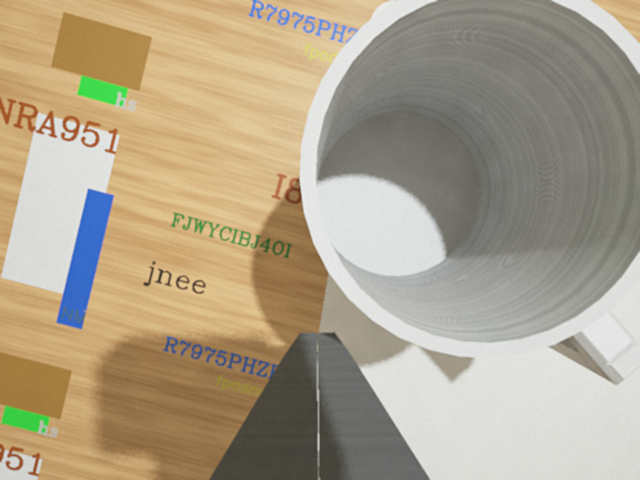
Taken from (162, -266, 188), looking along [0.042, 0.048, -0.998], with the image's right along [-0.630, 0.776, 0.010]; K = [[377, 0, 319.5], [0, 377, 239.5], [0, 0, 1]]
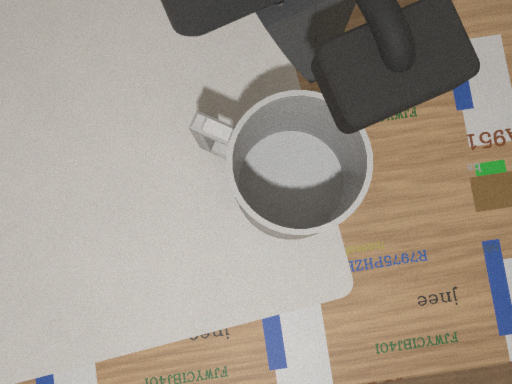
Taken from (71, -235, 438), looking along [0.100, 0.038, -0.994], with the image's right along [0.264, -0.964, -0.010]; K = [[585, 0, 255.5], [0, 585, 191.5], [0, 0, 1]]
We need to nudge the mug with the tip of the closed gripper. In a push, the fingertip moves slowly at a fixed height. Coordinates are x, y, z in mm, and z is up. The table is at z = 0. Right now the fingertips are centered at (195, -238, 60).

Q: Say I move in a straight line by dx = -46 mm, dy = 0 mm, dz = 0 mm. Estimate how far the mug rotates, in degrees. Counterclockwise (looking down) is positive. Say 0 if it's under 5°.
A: 0

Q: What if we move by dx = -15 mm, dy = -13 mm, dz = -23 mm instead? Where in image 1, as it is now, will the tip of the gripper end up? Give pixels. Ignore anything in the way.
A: (315, 274)

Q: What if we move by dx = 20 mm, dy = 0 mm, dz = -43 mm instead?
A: (289, 344)

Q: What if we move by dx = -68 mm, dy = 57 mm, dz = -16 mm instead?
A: (541, 285)

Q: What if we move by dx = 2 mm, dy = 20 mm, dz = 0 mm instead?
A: (358, 383)

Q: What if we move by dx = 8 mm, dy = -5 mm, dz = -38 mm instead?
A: (297, 320)

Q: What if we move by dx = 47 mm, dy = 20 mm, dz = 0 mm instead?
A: (276, 479)
